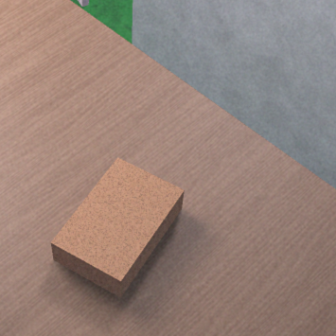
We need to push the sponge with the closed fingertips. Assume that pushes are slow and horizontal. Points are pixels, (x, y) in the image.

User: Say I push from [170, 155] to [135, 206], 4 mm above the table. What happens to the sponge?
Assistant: It slides along with almost no turn.
